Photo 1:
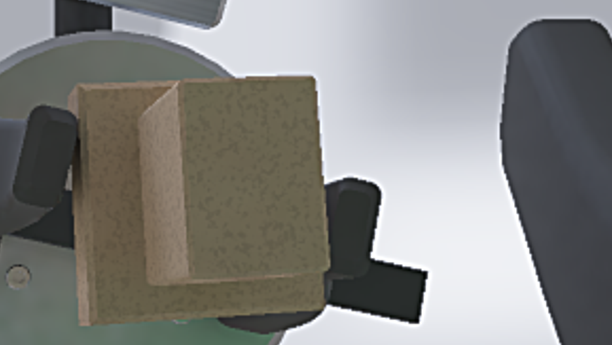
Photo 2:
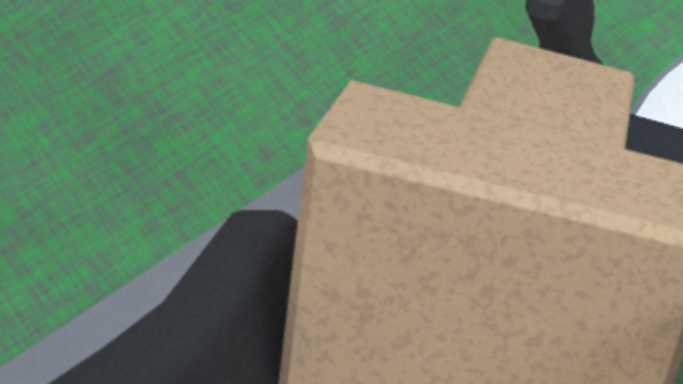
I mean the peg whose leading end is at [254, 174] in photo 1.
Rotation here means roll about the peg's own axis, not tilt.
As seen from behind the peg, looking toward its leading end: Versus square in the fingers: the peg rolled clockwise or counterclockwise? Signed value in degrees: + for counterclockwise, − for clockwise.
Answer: -16
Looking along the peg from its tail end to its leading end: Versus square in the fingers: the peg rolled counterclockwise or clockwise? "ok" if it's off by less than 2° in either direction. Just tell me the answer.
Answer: Clockwise
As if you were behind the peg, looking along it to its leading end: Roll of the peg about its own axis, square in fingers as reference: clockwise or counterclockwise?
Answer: Clockwise
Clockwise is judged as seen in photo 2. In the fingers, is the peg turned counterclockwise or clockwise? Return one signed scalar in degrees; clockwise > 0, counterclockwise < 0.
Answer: 16
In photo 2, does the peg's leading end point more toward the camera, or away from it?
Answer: Away
